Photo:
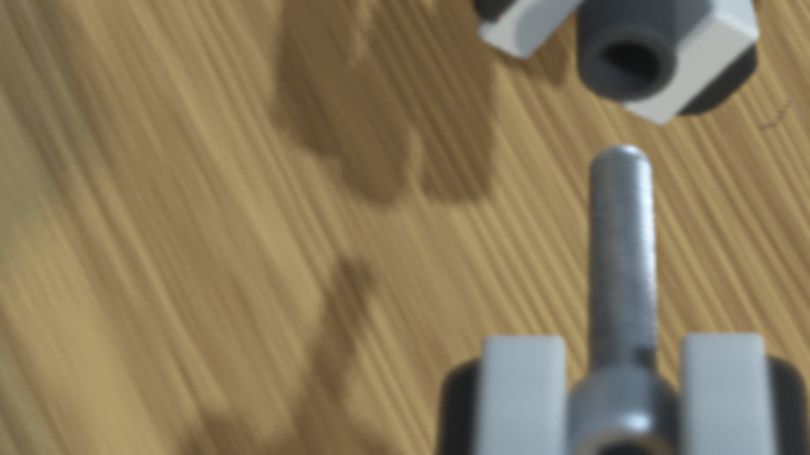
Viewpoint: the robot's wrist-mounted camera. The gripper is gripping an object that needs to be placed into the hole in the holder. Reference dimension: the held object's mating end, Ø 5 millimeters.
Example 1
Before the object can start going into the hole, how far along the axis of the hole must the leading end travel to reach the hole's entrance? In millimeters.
10.2 mm
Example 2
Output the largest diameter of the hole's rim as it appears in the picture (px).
68
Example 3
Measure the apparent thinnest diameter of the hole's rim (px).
52
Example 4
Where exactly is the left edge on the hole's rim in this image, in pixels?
(592, 68)
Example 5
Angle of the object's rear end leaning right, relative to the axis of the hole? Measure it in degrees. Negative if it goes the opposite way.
0
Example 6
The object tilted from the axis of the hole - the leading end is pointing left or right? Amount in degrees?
0°
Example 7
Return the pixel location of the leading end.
(620, 168)
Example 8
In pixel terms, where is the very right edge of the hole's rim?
(660, 66)
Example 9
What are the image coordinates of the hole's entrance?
(626, 67)
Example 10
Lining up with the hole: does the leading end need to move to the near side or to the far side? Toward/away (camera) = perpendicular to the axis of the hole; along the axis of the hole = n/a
near side
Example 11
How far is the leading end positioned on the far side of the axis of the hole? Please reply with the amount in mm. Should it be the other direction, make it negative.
+1.7
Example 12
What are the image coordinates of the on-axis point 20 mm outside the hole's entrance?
(630, 243)
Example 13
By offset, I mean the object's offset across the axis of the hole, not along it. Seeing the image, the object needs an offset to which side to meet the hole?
The right
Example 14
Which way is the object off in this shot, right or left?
It's off to the left.
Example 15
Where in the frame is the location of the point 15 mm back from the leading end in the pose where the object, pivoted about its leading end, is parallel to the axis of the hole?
(622, 310)
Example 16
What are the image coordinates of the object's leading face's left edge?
(589, 168)
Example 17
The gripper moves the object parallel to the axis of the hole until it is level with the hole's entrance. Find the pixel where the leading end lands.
(618, 83)
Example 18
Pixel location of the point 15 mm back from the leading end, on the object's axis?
(621, 300)
